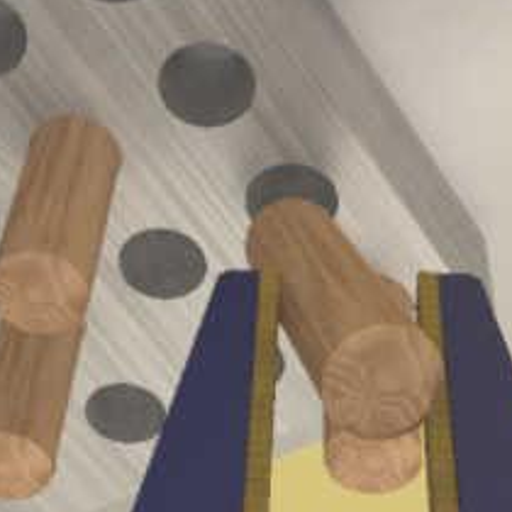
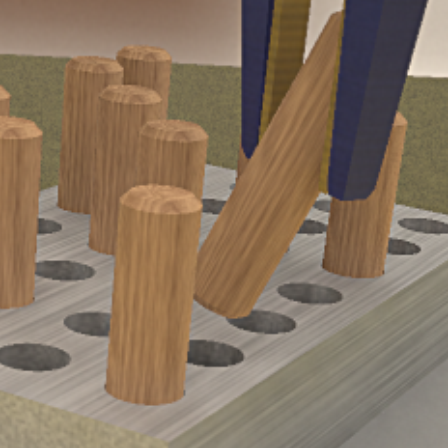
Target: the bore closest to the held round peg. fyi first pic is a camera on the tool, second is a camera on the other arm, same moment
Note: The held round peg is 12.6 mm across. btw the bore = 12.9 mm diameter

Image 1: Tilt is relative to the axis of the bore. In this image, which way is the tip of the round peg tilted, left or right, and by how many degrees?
Left, 12 degrees
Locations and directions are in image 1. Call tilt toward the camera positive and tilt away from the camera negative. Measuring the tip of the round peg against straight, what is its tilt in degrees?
-20°
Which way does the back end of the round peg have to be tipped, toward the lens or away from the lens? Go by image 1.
Away from the lens
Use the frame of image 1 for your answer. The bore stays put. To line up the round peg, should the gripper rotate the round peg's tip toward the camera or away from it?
Rotate the tip 20° toward the camera.
